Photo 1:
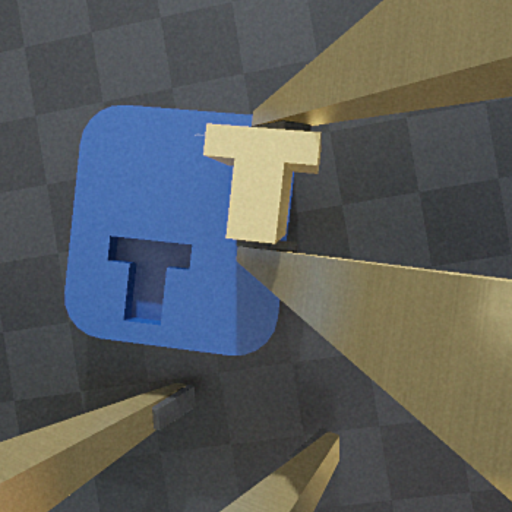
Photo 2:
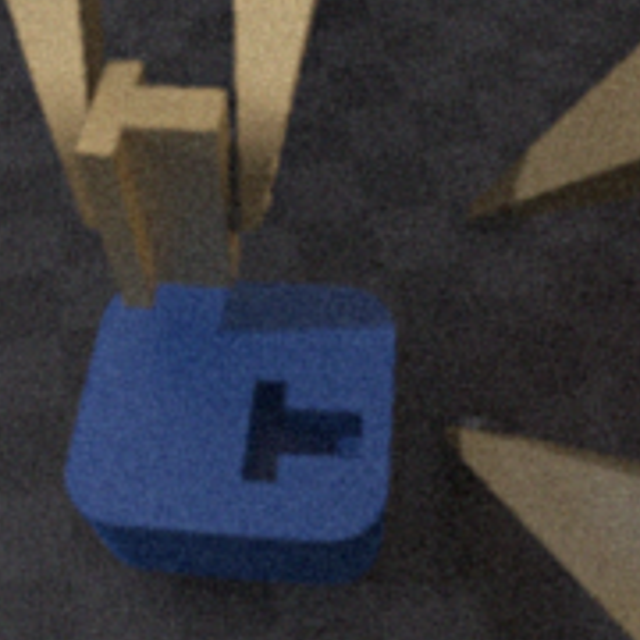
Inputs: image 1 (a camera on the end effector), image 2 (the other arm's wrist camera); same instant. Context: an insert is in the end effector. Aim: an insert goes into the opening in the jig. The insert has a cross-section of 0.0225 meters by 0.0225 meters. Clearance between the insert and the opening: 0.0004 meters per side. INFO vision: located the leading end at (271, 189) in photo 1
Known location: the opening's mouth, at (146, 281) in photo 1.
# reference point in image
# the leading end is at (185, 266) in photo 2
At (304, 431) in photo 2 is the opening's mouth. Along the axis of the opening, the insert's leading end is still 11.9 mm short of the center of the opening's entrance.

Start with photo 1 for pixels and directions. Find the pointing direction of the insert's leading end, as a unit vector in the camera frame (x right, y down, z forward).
[0.23, -0.06, 0.97]
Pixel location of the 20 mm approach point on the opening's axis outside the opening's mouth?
(133, 285)
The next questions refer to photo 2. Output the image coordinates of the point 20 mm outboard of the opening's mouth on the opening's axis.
(299, 382)
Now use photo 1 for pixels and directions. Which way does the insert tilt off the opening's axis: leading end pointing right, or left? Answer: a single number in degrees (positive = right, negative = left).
3
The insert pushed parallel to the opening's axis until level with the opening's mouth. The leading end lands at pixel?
(271, 192)
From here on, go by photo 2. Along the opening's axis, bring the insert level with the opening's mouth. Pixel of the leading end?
(193, 298)
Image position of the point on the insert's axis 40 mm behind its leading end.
(160, 136)
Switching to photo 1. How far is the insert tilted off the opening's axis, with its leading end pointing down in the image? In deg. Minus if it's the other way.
-3
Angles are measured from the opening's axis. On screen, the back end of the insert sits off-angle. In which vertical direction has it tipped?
Down
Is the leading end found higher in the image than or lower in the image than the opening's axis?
Higher
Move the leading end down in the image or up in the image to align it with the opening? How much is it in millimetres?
Down, 24.5 mm
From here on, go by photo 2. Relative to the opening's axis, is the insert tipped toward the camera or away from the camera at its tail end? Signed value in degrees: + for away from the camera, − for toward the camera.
-3
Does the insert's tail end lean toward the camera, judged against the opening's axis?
Yes
